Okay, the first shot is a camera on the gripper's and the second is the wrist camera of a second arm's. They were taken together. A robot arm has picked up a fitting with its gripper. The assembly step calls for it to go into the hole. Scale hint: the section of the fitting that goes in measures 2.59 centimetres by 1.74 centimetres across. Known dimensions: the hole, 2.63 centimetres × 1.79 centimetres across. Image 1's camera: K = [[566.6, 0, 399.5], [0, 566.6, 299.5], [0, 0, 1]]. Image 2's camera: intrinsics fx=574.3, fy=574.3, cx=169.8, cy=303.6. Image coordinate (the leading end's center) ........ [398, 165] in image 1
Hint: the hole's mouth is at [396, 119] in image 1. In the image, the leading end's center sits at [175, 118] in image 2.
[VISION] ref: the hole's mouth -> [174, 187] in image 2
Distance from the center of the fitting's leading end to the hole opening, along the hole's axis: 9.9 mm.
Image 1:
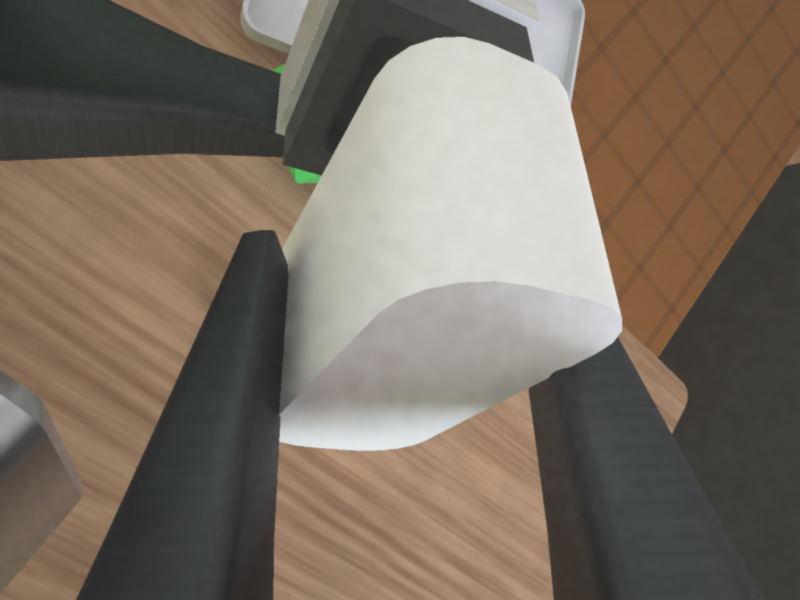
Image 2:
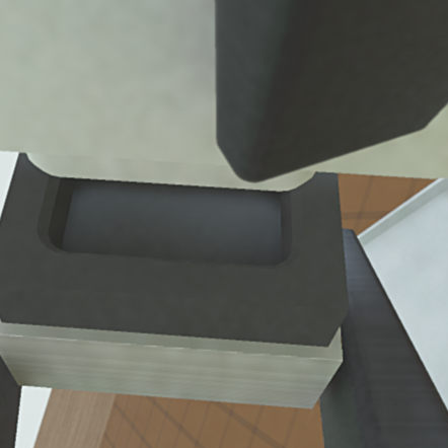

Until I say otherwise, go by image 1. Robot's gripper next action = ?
It's lined up and straight, so slide it straight in.

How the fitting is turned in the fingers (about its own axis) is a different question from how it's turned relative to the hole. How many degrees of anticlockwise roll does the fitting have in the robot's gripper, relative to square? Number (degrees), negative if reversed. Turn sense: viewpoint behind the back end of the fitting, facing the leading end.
-27

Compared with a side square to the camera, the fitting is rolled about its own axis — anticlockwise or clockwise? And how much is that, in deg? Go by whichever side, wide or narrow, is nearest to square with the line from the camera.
Clockwise, 27°

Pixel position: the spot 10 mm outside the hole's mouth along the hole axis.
[398, 165]

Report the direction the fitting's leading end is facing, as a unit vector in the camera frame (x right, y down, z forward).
[-0.03, -0.88, 0.47]

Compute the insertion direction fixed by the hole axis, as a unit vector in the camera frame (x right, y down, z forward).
[-0.03, -0.88, 0.47]

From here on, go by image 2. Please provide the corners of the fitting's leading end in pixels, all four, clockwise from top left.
[64, 55], [301, 69], [307, 192], [32, 174]

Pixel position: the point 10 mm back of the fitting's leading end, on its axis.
[177, 22]

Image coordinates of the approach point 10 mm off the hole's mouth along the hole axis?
[175, 117]

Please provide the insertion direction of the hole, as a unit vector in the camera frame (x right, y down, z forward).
[-0.01, 0.50, 0.87]

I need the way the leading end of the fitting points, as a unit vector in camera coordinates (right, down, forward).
[-0.01, 0.50, 0.87]

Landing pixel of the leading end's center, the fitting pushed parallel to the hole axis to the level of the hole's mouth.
[174, 188]

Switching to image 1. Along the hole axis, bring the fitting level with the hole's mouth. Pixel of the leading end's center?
[396, 119]
